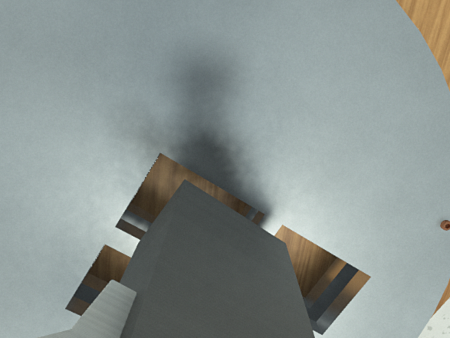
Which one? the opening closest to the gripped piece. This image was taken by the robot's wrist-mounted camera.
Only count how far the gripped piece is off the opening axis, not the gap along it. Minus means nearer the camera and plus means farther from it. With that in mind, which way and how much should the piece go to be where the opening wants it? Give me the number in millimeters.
-4 mm

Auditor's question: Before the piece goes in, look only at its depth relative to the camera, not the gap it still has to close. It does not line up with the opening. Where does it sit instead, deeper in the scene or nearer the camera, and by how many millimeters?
Deeper in the scene, 4 mm

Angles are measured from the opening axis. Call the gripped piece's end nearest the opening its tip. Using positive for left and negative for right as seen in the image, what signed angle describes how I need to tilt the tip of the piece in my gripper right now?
3°

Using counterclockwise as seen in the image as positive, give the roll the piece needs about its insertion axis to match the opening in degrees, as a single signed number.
2

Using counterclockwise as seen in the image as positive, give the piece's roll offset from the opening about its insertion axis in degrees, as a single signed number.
-2

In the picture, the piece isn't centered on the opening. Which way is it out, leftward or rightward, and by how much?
Rightward, 8 mm

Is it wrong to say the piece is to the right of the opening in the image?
No

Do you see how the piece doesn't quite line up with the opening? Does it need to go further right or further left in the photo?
It needs to go further left.

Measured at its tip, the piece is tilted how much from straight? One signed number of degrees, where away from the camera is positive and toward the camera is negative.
-6°

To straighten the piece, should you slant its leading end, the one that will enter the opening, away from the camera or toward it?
away

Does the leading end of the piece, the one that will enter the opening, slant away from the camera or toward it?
toward
